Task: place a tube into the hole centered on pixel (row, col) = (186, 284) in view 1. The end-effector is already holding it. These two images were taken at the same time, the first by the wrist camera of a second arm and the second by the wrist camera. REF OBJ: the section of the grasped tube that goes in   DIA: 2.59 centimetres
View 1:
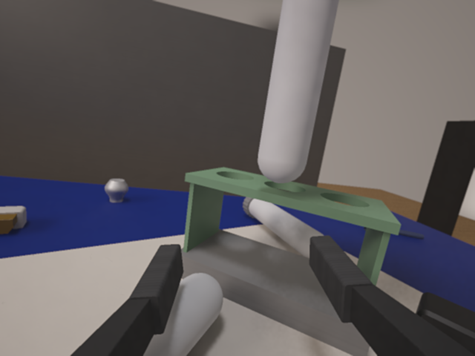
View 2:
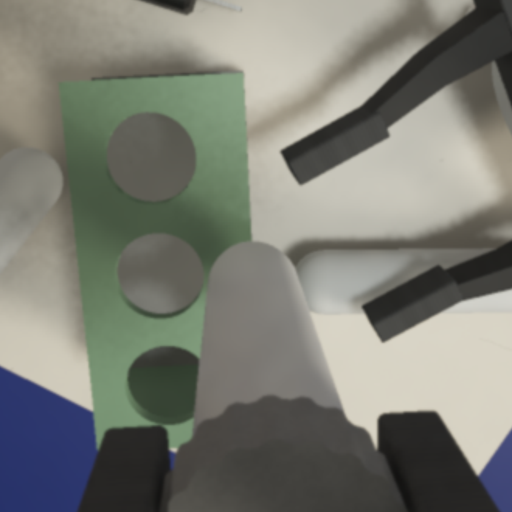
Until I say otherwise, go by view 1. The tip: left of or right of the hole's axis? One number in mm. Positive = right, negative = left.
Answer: -4.4

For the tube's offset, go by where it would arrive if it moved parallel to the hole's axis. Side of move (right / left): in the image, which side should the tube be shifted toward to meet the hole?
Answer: Right

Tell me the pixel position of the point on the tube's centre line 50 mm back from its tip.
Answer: (294, 87)

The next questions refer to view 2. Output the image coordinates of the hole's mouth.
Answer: (159, 276)

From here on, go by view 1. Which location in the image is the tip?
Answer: (277, 182)

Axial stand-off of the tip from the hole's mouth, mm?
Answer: 7.0 mm

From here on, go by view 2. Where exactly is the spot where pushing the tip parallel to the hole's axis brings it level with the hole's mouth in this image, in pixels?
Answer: (250, 267)

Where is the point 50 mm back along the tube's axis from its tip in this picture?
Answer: (258, 333)

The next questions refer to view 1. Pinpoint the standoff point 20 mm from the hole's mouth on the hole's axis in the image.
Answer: (290, 156)

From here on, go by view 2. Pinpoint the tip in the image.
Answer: (251, 274)

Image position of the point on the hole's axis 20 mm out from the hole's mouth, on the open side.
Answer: (152, 296)

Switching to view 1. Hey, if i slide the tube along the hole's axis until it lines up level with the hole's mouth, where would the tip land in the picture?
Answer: (275, 194)

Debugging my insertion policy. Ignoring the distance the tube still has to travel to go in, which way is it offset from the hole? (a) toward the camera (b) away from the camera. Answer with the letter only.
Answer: a

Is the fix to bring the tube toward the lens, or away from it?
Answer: Away from the lens, 28.3 mm.

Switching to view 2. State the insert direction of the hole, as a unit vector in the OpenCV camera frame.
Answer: [-0.03, -0.22, 0.98]
